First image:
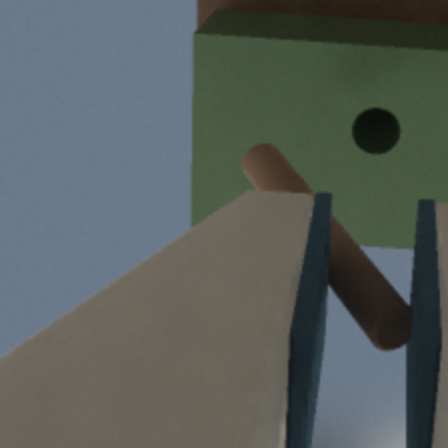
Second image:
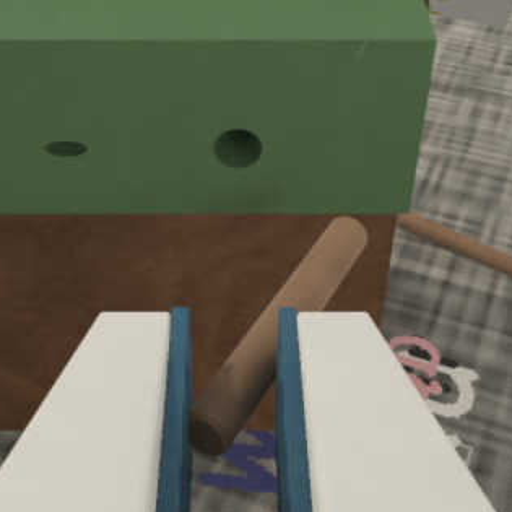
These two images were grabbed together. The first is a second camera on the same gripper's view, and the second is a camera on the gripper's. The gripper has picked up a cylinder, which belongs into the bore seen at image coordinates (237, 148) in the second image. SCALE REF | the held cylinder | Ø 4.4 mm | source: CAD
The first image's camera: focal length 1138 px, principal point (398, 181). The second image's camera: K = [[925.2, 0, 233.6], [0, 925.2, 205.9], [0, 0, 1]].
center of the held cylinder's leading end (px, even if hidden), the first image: (260, 160)
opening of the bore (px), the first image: (376, 131)
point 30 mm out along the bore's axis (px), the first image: (369, 217)
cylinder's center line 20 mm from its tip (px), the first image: (332, 251)
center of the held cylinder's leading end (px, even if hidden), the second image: (349, 232)
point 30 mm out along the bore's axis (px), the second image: (238, 336)
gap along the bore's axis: 14.9 mm
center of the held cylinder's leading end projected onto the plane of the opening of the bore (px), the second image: (337, 149)
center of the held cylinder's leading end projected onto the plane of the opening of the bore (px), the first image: (275, 123)
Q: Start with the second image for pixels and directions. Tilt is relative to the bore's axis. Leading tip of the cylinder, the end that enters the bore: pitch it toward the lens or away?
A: Toward the lens
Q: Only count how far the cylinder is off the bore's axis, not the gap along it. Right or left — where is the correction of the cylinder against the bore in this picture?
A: Left
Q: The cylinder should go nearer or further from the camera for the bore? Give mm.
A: Nearer, 1.3 mm.
